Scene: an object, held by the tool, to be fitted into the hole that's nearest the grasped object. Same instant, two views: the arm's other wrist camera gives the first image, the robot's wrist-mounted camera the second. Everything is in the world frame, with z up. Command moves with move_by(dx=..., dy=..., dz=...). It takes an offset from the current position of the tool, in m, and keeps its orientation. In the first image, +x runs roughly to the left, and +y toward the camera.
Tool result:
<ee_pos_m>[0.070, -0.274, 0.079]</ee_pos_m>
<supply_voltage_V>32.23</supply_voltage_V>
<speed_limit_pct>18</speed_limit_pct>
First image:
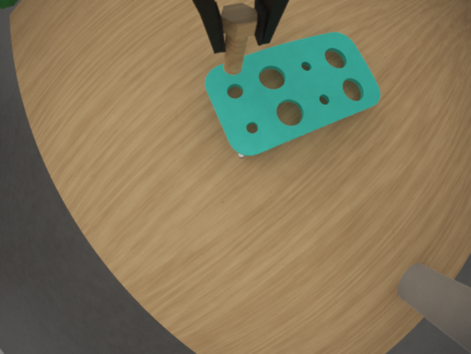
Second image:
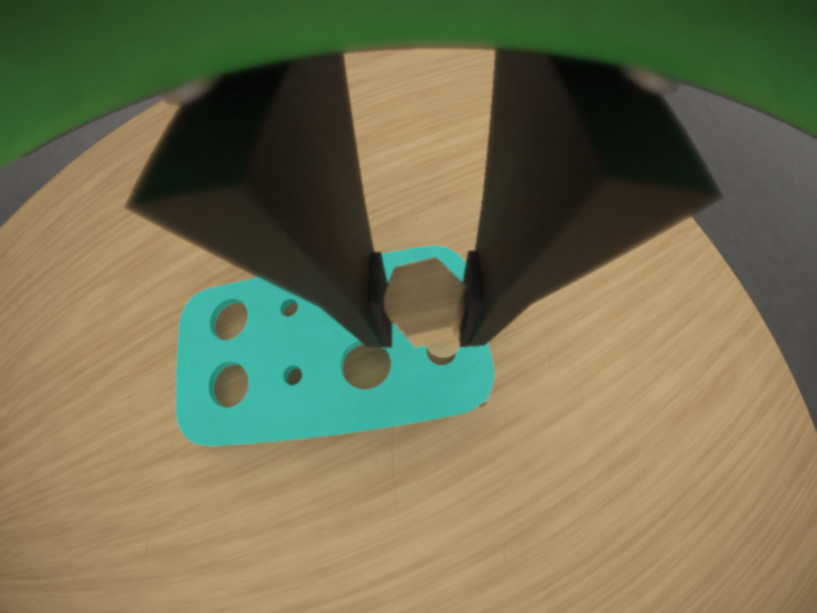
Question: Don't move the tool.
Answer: move_by(dx=0.000, dy=0.000, dz=0.000)
